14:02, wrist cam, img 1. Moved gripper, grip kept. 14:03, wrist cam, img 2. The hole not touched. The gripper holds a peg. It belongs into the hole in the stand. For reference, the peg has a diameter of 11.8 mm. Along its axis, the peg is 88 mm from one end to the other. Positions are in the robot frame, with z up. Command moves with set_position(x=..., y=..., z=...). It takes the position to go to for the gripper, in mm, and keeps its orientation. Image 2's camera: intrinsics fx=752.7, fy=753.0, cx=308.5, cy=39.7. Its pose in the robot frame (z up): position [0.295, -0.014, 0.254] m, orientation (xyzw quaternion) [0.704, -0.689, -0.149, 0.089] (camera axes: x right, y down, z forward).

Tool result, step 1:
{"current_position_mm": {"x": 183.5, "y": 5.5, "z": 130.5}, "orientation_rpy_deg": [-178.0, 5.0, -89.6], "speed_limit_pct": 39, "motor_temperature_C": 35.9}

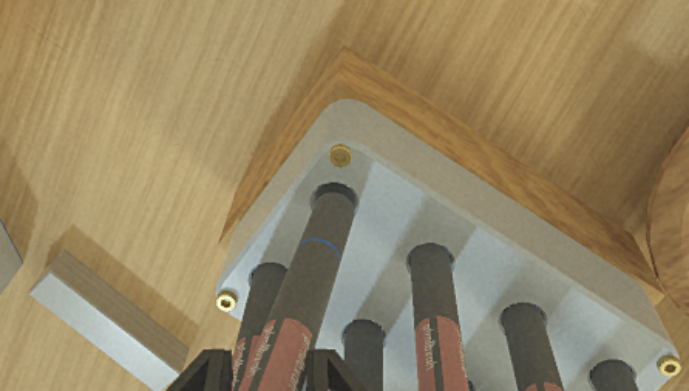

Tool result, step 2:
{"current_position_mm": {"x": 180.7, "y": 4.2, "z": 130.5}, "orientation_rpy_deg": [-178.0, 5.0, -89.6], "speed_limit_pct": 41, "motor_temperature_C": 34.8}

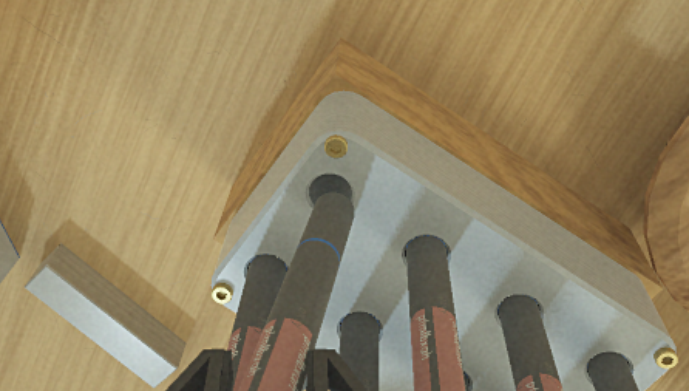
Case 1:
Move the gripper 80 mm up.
set_position(x=180.7, y=4.2, z=210.5)
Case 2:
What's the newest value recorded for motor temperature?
34.8 C
